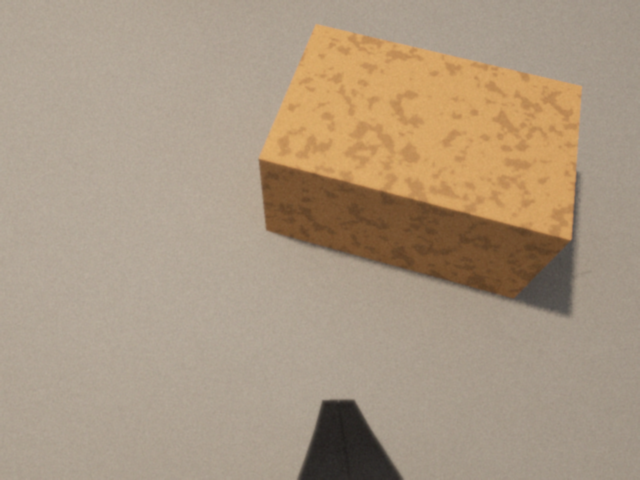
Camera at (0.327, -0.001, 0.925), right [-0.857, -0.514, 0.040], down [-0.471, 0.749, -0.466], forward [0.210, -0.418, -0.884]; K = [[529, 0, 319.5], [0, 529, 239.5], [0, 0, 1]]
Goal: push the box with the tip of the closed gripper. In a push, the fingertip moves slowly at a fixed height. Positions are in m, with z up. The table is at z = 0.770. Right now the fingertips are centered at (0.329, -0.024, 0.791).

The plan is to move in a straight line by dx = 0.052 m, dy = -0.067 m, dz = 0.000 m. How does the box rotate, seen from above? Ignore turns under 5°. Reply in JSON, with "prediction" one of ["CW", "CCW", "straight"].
{"prediction": "CW"}

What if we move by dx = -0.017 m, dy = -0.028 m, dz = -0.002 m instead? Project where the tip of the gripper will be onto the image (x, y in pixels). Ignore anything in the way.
(446, 362)
